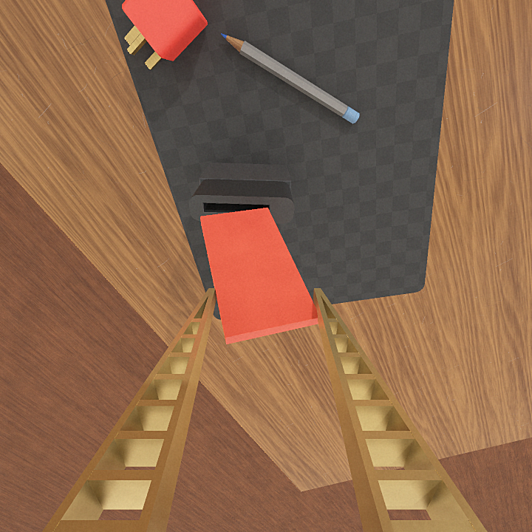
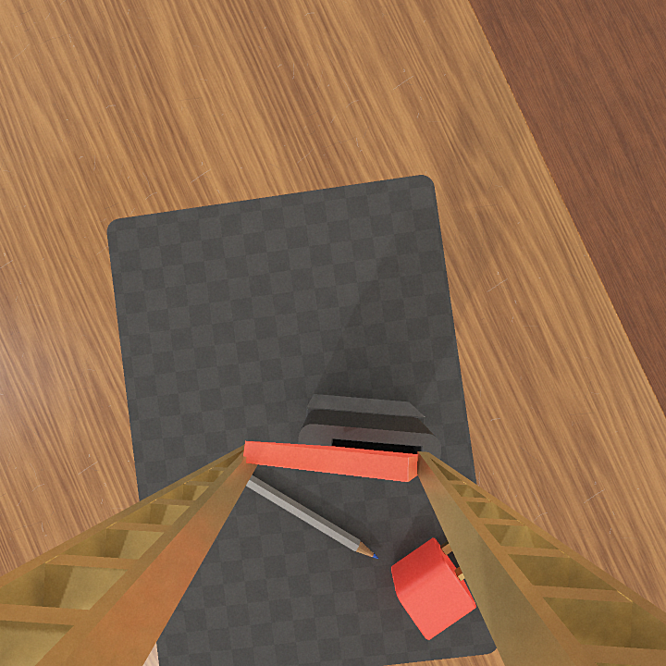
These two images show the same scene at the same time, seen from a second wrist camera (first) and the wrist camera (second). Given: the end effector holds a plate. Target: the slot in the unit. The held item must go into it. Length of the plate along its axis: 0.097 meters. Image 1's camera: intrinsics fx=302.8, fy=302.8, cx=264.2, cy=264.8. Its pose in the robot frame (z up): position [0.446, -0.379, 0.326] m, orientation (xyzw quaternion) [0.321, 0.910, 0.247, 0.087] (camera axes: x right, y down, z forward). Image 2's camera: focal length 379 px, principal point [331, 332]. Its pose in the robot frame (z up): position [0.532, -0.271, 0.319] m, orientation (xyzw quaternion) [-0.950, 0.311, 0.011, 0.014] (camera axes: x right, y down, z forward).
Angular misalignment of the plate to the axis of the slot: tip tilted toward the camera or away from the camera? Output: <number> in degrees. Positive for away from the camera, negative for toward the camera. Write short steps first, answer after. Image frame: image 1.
Tip at [234, 215]
50 mm back along its center line: [251, 264]
If it were straight, that would be at [227, 247]
The difference has a component of 13.7 px away from the camera
At about 1.5 px/mm, that's 13.7 / 1.5 = 9.1 mm
Its tail end leans asin(9.1 / 50) = 10° that way, so its tip points toward the camera
Final answer: -10

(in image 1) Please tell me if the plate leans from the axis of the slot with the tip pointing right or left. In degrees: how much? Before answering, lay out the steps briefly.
Tip at [234, 215]
50 mm back along its center line: [251, 264]
If it were straight, that would be at [227, 247]
The difference has a component of 28.0 px right
At about 1.72 px/mm, that's 28.0 / 1.72 = 16.3 mm
Its tail end leans asin(16.3 / 50) = 19° that way, so its tip points left
Final answer: Left, 19°

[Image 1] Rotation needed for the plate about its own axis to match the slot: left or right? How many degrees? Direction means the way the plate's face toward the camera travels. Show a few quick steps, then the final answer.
Across its tip, its midline runs from [200, 219] to [267, 210]
Matched to the slot, that would run from [200, 218] to [267, 211]
So it's rolled about 2° left
Final answer: Right, 2°
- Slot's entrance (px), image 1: [236, 208]
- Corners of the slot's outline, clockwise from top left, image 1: [203, 203], [269, 205], [268, 214], [203, 212]
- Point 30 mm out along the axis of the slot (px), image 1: [232, 224]
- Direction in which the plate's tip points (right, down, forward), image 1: [-0.27, -0.70, 0.67]
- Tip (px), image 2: [378, 456]
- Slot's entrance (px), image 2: [376, 449]
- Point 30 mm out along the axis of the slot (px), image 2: [382, 467]
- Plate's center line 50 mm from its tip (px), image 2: [357, 458]
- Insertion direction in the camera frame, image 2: [0.03, 0.02, 1.00]
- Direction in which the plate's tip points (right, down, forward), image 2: [0.28, 0.29, 0.91]
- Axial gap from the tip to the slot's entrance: 13.6 mm
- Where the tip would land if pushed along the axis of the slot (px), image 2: [376, 449]
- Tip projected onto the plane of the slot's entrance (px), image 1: [236, 208]
